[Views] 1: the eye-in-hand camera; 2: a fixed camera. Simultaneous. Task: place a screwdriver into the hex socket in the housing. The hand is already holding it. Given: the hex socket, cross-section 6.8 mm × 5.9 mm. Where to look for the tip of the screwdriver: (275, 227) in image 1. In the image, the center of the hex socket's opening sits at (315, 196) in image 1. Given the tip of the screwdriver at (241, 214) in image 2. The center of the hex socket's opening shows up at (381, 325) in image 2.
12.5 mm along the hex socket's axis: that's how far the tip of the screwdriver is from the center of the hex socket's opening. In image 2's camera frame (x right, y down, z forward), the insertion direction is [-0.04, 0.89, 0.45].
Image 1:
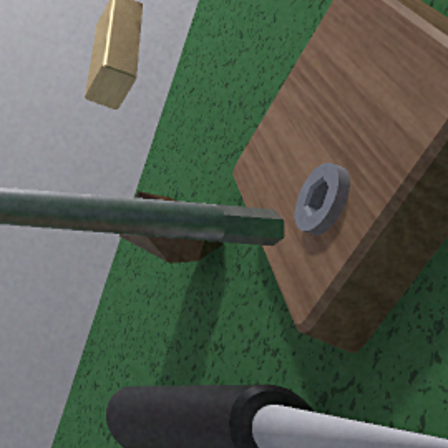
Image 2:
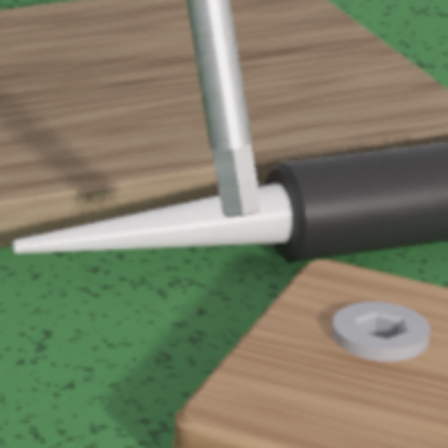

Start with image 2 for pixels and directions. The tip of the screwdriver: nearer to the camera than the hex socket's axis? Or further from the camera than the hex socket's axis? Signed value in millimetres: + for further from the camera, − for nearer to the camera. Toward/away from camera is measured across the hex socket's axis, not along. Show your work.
Image 2: tip at (241, 214), hex socket at (381, 325)
Image 1: tip at (275, 227), hex socket at (315, 196)
Let g be the gap along the axis, d the offset away from image 2's camera, and s the offset to the right in image 2
s ≈ -21.1 mm
In image 2 it looks 13.7 mm out along the axis: 0.88 g + 0.48 d + 0.02 s = 13.7
In image 1 it looks 7.1 mm across the axis (down is positive): 1.0 d - 0.04 s = 7.1
Solving: g = 12.6 mm, d = 6.3 mm
So: 6.3
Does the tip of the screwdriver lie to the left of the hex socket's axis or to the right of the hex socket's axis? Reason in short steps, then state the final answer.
Tip at (241, 214), hex socket at (381, 325)
Gap along the axis ≈ 12.5 mm
Pushed straight in, it lands at (236, 291)
Its miss has a component of 147.7 px to the left
Scale that way ≈ 7.0 px/mm
Offset = 147.7 / 7.0 = 21.1 mm
So: Left
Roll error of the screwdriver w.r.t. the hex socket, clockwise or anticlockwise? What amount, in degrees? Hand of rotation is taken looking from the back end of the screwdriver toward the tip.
0 deg
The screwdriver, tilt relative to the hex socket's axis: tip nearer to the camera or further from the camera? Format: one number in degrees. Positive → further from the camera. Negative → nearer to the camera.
-15
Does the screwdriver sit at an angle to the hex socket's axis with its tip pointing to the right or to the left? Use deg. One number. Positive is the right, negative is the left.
13
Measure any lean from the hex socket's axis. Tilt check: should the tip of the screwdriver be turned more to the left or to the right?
left
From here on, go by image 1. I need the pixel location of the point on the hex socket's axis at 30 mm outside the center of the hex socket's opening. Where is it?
(154, 137)
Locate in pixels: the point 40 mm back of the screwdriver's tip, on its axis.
(34, 208)
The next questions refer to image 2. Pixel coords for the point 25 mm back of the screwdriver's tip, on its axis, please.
(214, 41)
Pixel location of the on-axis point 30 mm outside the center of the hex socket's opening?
(400, 133)
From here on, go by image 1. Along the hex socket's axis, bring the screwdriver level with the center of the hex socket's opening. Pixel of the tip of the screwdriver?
(355, 257)
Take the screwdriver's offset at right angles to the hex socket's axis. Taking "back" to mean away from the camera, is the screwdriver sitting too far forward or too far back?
too far forward
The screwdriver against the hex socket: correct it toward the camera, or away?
away
